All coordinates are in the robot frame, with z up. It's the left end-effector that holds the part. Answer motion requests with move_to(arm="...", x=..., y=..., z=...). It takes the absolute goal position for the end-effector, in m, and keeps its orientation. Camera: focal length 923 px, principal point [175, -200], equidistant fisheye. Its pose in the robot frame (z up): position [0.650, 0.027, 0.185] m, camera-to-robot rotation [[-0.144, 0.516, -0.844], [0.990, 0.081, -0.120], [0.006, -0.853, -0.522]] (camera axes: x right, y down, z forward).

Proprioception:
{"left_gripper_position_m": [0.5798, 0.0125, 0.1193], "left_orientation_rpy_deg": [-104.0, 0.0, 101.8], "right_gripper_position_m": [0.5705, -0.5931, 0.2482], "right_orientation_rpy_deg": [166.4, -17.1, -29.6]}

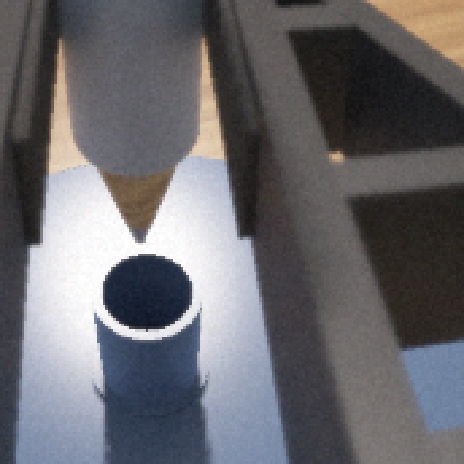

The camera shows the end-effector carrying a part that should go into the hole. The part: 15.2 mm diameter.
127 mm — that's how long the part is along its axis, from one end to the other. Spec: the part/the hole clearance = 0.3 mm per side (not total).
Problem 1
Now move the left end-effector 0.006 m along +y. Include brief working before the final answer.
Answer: Now at [0.5798, 0.0125, 0.1193]
Move by [0.0000, 0.0060, 0.0000]
x: 0.5798 + 0.0000 = 0.5798
y: 0.0125 + 0.0060 = 0.0185
z: 0.1193 + 0.0000 = 0.1193
So: move_to(arm="left", x=0.5798, y=0.0185, z=0.1193)

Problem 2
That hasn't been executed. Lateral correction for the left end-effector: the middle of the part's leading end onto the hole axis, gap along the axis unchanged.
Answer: move_to(arm="left", x=0.5712, y=0.0115, z=0.1193)
